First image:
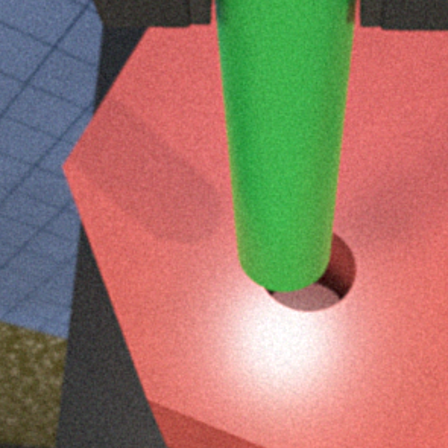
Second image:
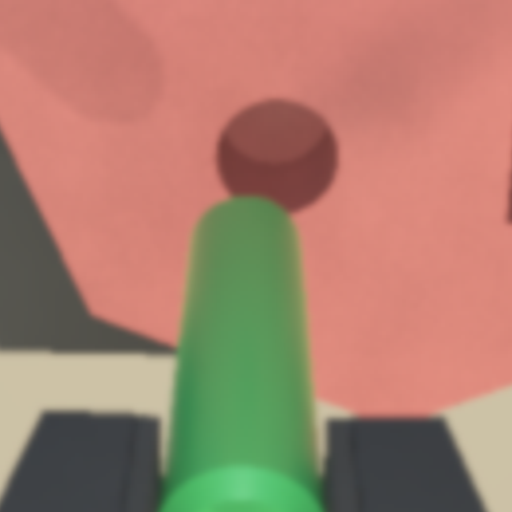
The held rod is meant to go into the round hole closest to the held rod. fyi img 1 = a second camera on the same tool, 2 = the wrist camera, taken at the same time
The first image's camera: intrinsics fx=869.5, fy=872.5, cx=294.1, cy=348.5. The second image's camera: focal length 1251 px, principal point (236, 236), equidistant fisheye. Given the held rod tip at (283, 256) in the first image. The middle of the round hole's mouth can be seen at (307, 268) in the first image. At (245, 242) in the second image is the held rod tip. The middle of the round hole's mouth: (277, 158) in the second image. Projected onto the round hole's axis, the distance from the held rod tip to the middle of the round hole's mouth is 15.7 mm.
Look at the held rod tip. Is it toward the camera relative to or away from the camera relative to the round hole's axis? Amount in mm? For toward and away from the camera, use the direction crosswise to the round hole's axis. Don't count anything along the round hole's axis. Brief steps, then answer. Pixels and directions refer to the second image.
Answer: The second image: tip at (245, 242), round hole at (277, 158)
The first image: tip at (283, 256), round hole at (307, 268)
Let g be the gap along the axis, d the offset away from the second image's camera, and s the offset to the right in the second image
s ≈ -4.5 mm
In the second image it looks 10.9 mm out along the axis: 0.33 g + 0.94 d + 0.04 s = 10.9
In the first image it looks 1.7 mm out along the axis: 0.47 g - 0.88 d + 0.08 s = 1.7
Solving: g = 16.0 mm, d = 6.2 mm
=> Away, 6.2 mm
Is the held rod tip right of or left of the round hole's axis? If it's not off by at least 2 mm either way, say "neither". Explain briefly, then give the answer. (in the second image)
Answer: Tip at (245, 242), round hole at (277, 158)
Gap along the axis ≈ 15.7 mm
Pushed straight in, it lands at (246, 199)
Its miss has a component of 32.0 px left
Scale that way ≈ 7.04 px/mm
Offset = 32.0 / 7.04 = 4.5 mm
=> Left
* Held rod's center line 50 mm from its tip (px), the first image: (285, 29)
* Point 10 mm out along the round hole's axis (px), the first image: (309, 240)
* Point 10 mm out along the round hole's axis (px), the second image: (278, 183)
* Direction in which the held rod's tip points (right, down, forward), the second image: [0.01, -0.39, 0.92]
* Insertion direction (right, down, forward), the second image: [0.01, -0.39, 0.92]
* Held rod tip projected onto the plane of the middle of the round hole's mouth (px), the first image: (283, 299)
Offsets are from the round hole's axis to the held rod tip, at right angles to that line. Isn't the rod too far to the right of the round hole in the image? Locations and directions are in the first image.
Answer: No
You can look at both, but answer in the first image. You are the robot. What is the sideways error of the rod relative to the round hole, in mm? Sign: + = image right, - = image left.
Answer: -4.1 mm
